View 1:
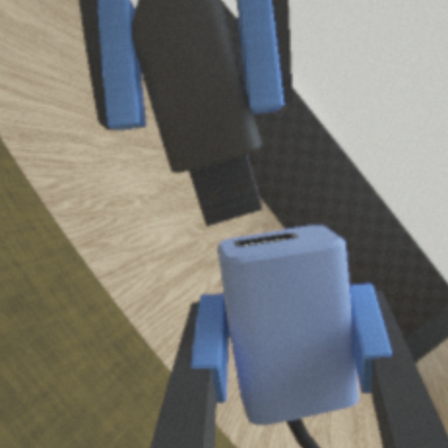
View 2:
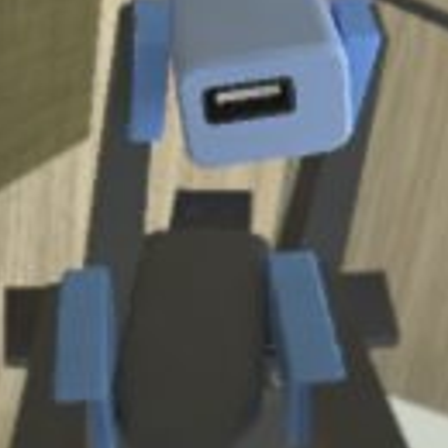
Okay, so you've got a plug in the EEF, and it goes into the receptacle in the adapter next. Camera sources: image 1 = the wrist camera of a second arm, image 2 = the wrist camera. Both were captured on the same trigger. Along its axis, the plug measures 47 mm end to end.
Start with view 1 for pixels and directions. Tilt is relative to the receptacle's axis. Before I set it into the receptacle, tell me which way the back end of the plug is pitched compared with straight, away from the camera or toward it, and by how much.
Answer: Toward the camera by 1.6°
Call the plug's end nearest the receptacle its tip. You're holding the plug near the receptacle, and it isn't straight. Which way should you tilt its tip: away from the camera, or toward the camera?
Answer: toward
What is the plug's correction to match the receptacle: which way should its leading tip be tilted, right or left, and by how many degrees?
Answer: Left, 9.9 degrees
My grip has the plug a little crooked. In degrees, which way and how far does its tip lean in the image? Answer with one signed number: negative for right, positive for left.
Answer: -9.9°
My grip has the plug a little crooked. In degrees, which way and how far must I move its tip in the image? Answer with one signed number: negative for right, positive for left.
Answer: 9.9°
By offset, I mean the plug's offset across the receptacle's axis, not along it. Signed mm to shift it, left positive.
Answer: -6 mm
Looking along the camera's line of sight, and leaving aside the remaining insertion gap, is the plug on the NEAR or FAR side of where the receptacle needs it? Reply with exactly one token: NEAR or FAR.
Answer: NEAR
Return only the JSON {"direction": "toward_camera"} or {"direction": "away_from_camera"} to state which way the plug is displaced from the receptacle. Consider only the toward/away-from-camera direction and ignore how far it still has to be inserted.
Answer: {"direction": "toward_camera"}
